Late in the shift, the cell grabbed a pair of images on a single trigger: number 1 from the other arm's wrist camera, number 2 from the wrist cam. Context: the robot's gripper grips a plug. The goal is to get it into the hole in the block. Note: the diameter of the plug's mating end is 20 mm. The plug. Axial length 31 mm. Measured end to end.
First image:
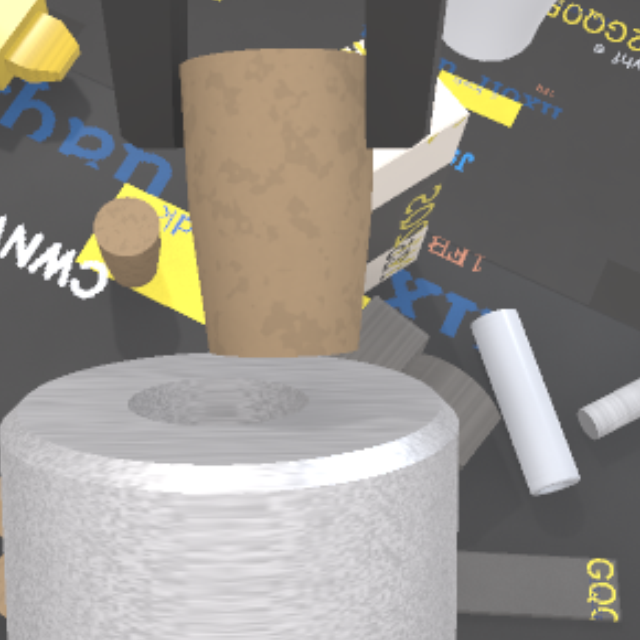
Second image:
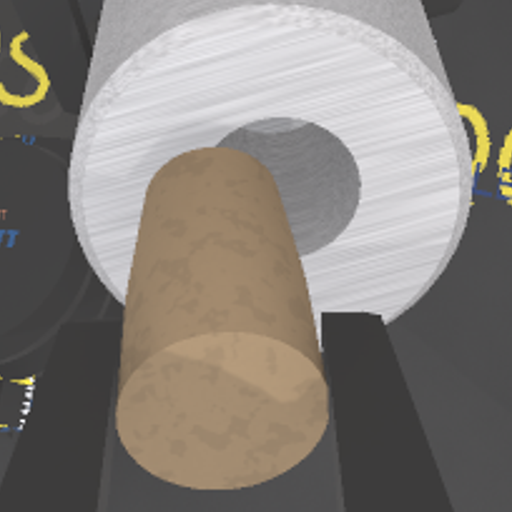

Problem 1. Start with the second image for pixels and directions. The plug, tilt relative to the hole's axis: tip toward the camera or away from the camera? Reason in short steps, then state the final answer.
If it were straight, the plug would be seen about 33° from end-on
It's seen about 40° from end-on
Its tail end leans 40 - 33 = 7° away from the camera, so its tip points toward the camera
Final answer: Toward
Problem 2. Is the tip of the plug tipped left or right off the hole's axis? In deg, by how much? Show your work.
Tip at x=211, y=201
30 mm back along its center line: x=223, y=404
If it were straight, that would be at x=208, y=376
The difference has a component of 13.3 px right
At about 10.09 px/mm, that's 13.3 / 10.09 = 1.3 mm
Its tail end leans asin(1.3 / 30) = 2° that way, so its tip points left
Final answer: 2 degrees left
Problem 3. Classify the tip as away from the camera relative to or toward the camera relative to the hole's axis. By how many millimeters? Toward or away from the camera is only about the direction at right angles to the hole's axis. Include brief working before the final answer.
The second image: tip at x=211, y=201, hole at x=279, y=189
The first image: tip at x=283, y=349, hole at x=218, y=400
Let g be the gap along the axis, d the offset away from the second image's camera, and s the offset to the right in the second image
s ≈ -8.5 mm
In the second image it looks 0.8 mm out along the axis: 0.55 g + 0.84 d + 0.04 s = 0.8
In the first image it looks 5.3 mm out along the axis: 0.97 g + 0.25 d + 0.07 s = 5.3
Solving: g = 6.9 mm, d = -3.2 mm
Final answer: 3.2 mm toward
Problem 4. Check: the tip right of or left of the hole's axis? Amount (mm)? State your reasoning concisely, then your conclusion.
Tip at x=211, y=201, hole at x=279, y=189
Gap along the axis ≈ 7.0 mm
Pushed straight in, it lands at x=212, y=169
Its miss has a component of 66.9 px left
Scale that way ≈ 7.88 px/mm
Offset = 66.9 / 7.88 = 8.5 mm
Final answer: 8.5 mm left
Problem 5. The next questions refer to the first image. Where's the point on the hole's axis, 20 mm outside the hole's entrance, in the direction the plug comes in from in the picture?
x=215, y=226
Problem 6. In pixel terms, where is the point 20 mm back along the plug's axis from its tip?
x=279, y=166
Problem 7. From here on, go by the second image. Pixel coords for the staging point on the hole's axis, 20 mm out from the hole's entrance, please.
x=287, y=290
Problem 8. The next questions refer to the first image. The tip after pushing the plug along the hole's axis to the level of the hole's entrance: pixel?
x=284, y=412
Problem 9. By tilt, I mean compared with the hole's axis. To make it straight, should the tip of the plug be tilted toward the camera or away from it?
The tip should be tilted 7° away from the camera.
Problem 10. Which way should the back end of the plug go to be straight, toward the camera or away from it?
Toward the camera, by 7°.
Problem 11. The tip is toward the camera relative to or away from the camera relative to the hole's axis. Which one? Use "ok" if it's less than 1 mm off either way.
Toward
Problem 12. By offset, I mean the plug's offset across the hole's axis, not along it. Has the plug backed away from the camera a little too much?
No
